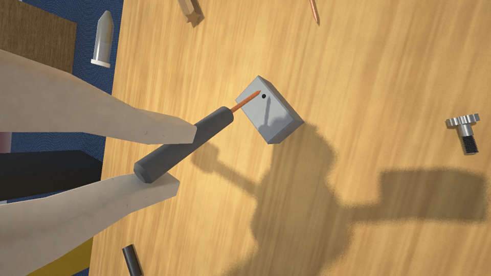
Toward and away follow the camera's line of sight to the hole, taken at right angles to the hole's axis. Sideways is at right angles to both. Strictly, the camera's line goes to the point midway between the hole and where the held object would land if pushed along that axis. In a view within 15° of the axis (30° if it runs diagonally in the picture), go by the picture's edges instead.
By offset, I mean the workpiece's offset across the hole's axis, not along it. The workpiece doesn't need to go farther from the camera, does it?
Yes, it does.
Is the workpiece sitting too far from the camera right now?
No
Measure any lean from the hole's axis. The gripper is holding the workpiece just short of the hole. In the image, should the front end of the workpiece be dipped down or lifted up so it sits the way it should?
down
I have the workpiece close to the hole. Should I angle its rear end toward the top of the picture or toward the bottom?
Top
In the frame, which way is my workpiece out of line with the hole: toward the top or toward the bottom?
top
